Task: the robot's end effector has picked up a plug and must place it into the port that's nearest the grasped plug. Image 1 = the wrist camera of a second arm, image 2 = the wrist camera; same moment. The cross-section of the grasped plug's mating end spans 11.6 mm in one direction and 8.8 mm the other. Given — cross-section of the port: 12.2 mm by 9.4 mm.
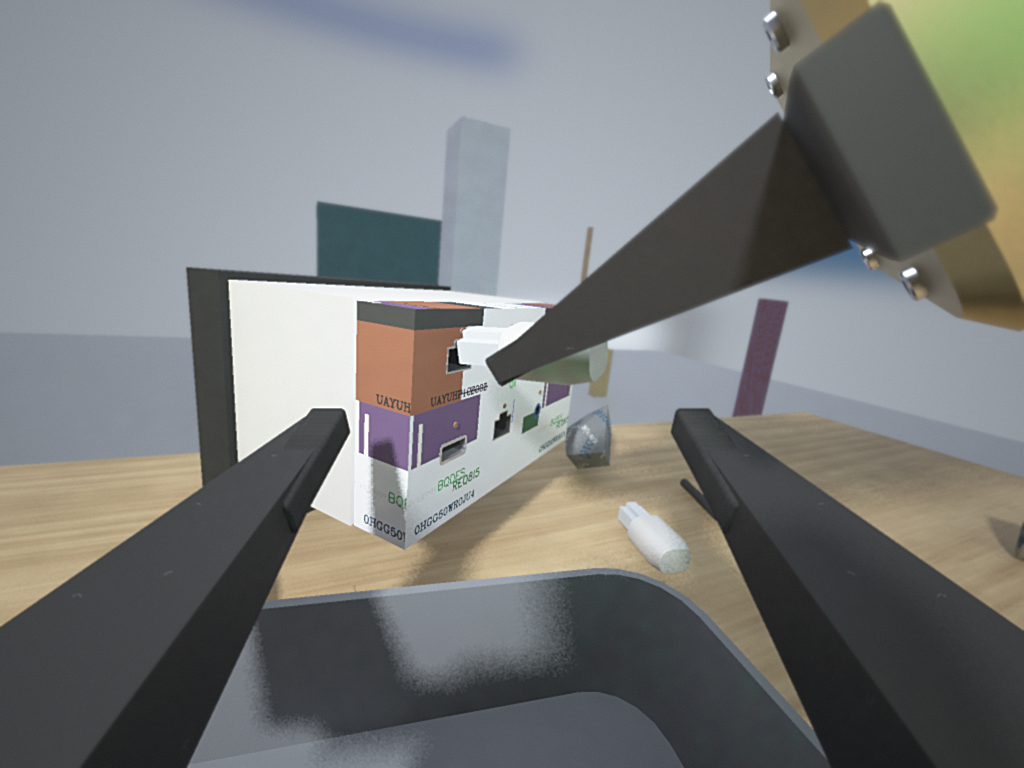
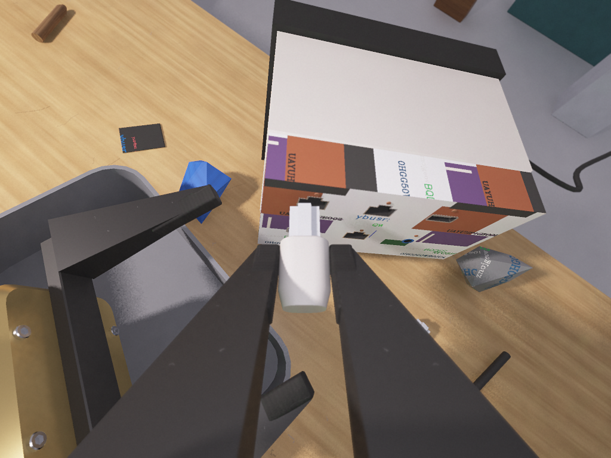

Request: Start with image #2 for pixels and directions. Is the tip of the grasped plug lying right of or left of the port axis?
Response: left
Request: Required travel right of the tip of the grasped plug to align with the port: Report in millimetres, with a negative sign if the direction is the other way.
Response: +3
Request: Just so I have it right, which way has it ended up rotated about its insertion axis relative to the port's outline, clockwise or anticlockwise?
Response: Anticlockwise
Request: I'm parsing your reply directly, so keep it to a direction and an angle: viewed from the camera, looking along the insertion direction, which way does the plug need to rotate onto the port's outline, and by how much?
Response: clockwise 11°
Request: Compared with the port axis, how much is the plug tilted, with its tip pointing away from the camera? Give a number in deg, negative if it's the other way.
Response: +6
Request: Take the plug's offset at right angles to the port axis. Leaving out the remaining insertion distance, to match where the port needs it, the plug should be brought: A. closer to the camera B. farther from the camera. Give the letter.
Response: B
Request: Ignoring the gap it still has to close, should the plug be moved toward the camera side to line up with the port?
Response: No
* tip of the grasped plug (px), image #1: [469, 346]
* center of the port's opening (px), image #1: [459, 358]
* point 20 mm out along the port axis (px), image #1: [515, 370]
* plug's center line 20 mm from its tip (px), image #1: [529, 351]
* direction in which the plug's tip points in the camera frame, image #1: [-0.87, -0.10, 0.48]
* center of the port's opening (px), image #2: [312, 204]
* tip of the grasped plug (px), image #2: [304, 210]
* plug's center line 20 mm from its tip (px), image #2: [304, 255]
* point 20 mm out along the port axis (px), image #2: [311, 247]
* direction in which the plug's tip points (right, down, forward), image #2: [0.00, -0.87, 0.49]
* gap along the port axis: 6 mm
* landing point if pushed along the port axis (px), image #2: [304, 197]
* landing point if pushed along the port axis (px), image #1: [452, 343]
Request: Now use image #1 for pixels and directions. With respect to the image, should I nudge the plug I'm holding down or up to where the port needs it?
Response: down
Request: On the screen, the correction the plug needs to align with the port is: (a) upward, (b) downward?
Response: (b) downward
